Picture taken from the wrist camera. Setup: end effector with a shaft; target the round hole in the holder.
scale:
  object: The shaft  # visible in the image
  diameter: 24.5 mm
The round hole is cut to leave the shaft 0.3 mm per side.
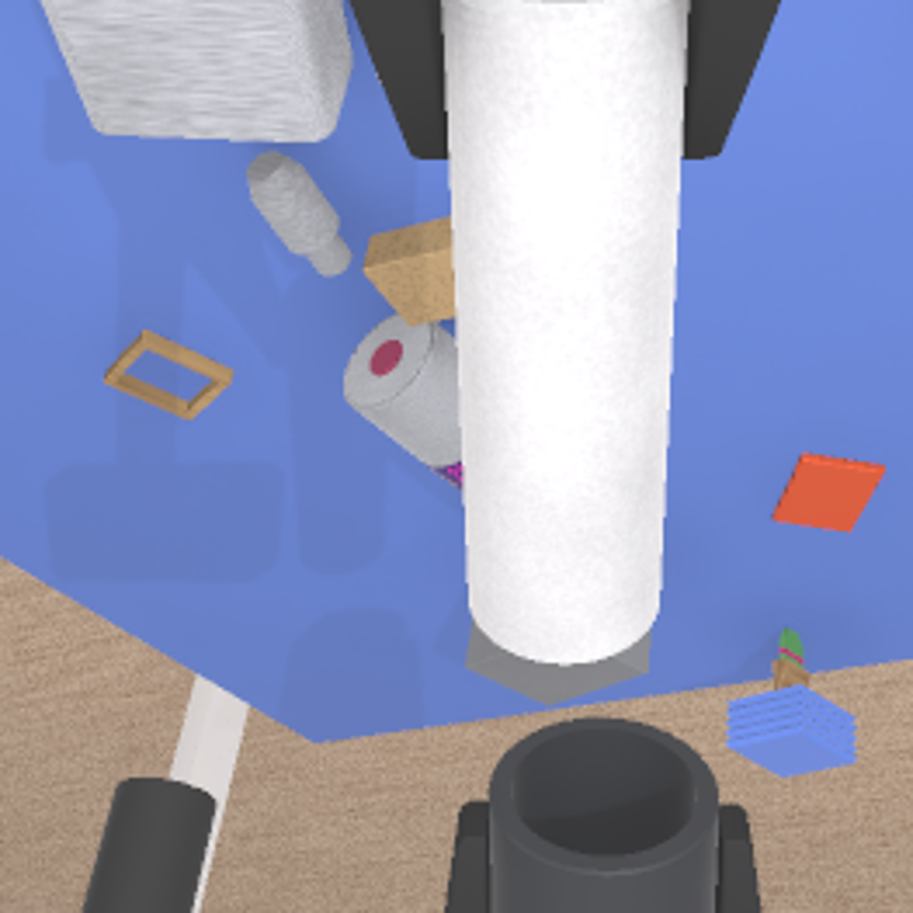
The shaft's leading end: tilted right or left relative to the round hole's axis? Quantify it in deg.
0 deg
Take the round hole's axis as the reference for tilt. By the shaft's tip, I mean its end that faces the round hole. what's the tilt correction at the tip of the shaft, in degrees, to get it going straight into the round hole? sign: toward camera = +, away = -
+10°
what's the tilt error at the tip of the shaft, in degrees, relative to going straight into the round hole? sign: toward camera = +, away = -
-10°
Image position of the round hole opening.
(603, 788)
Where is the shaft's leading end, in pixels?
(563, 599)
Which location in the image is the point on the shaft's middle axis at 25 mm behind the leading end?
(564, 444)
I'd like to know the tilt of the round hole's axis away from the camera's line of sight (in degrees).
50
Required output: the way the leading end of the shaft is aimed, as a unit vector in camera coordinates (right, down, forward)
[0.02, 0.85, 0.52]
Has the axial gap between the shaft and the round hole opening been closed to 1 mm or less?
no
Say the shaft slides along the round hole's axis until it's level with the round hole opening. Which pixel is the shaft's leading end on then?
(564, 785)
